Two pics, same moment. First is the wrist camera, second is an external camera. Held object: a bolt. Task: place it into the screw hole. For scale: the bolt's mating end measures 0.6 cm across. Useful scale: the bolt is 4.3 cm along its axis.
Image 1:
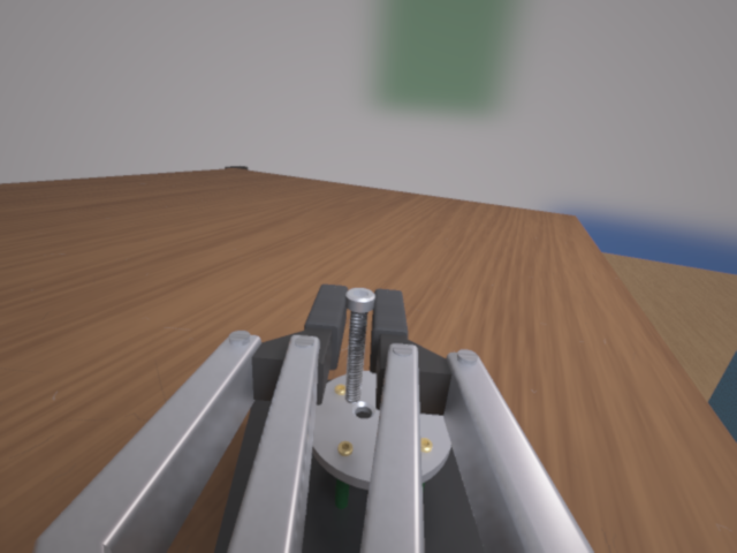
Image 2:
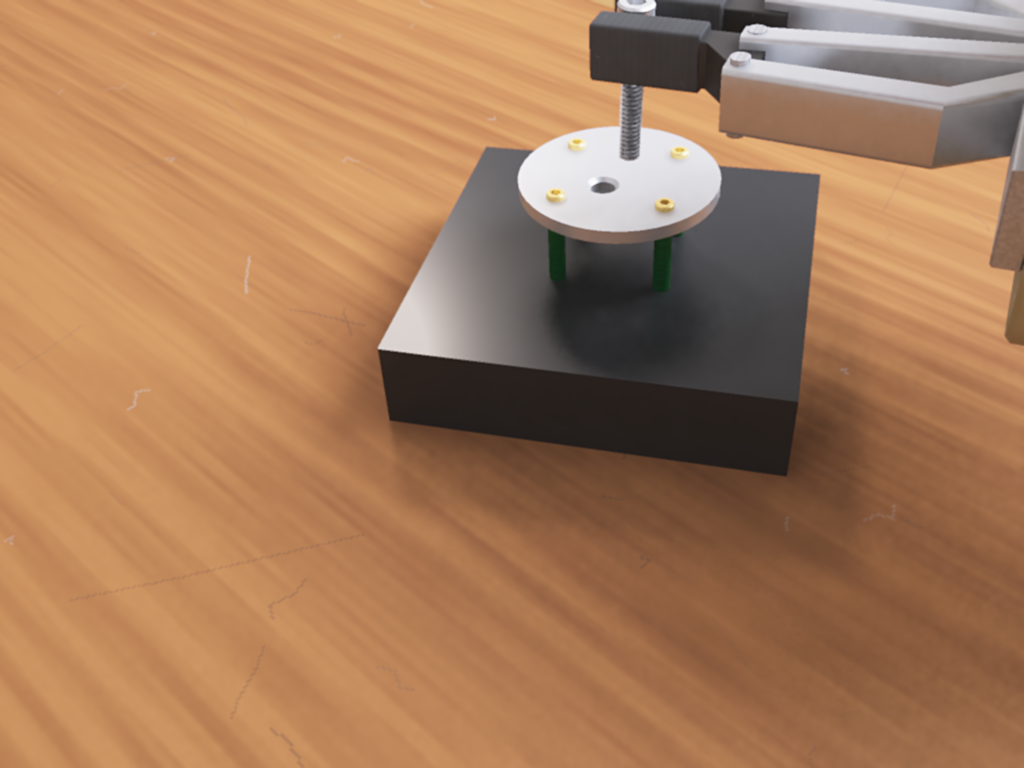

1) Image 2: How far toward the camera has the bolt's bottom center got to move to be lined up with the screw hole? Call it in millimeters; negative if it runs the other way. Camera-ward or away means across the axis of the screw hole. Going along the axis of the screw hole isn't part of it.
-7.4
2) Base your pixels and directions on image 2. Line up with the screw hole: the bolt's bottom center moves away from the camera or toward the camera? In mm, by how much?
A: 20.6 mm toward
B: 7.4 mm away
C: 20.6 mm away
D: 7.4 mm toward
B
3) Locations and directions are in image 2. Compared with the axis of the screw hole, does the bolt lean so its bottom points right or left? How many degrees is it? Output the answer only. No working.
Left, 1°
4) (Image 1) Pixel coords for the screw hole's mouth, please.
[363, 410]
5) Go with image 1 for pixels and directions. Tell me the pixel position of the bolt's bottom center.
[352, 398]
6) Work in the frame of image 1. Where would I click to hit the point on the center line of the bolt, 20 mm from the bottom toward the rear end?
[356, 353]
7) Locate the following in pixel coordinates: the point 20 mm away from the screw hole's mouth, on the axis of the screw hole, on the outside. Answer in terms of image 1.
[367, 369]
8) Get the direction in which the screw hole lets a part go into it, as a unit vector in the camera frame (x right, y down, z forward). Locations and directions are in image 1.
[-0.08, 0.92, 0.37]
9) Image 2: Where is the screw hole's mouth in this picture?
[602, 185]
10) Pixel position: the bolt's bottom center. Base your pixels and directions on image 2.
[629, 156]
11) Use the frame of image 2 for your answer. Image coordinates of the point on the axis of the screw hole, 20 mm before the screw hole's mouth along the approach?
[603, 121]
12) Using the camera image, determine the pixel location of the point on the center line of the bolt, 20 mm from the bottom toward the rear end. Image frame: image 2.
[632, 88]
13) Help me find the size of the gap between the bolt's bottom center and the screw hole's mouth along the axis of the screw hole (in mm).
13.4 mm
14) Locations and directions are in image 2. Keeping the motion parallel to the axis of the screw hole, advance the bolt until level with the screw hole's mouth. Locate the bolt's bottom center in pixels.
[628, 198]
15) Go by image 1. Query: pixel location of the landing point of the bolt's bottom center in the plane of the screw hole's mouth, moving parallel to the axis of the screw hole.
[350, 426]
